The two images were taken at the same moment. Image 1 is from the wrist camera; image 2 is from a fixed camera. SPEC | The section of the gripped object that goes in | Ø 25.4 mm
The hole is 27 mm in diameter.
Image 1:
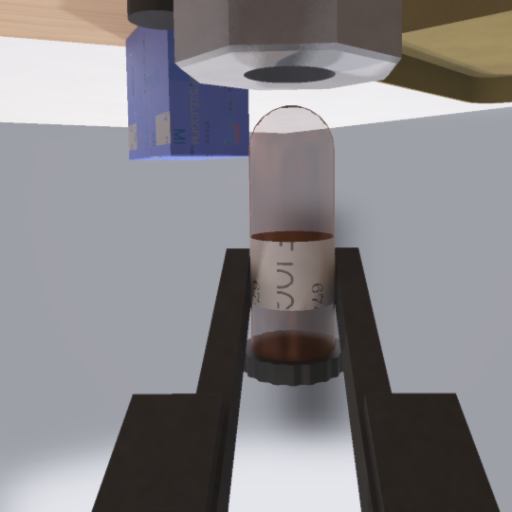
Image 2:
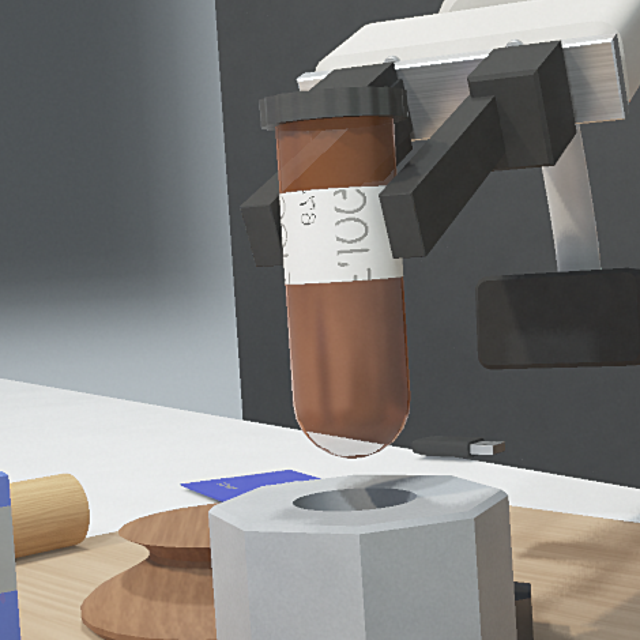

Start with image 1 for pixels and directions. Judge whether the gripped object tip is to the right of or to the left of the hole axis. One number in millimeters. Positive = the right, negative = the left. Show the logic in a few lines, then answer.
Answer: Tip at x=291, y=106, hole at x=289, y=75
Gap along the axis ≈ 9.1 mm
Pushed straight in, it lands at x=290, y=74
Its miss has a component of 1.5 px to the right
Scale that way ≈ 3.41 px/mm
Offset = 1.5 / 3.41 = 0.4 mm
Answer: 0.4
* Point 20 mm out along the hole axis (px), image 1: x=290, y=143
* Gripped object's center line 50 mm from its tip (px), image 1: x=292, y=274
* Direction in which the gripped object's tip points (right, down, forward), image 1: [-0.01, -1.00, -0.08]
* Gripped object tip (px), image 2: x=355, y=456
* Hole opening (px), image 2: x=354, y=499
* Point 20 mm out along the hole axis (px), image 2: x=348, y=407
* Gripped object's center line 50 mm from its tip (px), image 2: x=340, y=225
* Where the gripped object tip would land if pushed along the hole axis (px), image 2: x=358, y=498

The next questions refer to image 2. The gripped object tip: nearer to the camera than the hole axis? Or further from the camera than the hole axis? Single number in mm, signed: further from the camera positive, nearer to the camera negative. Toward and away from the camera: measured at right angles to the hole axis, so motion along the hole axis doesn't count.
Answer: 0.6
